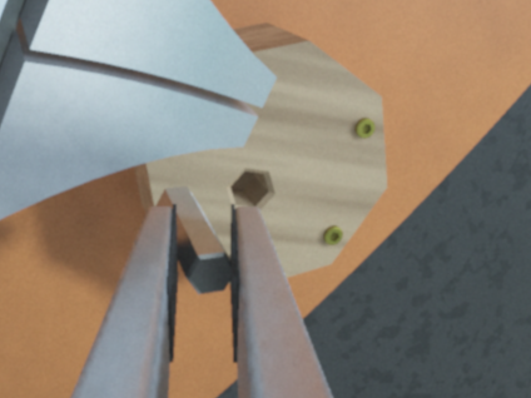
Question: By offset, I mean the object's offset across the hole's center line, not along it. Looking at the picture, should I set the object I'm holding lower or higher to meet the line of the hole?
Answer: lower

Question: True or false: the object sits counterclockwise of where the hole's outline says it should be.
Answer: True.

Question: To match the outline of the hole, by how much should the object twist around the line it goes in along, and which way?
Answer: Clockwise, 15°.

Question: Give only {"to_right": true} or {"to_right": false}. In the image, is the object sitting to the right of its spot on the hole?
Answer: {"to_right": false}

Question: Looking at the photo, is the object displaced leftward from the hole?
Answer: Yes

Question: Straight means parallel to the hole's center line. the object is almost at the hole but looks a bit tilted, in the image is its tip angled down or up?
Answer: its tip is angled up.

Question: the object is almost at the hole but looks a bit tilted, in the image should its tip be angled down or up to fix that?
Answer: its tip should be angled down.

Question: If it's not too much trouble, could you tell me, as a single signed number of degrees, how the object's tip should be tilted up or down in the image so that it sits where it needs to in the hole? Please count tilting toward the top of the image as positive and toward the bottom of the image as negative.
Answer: -2°
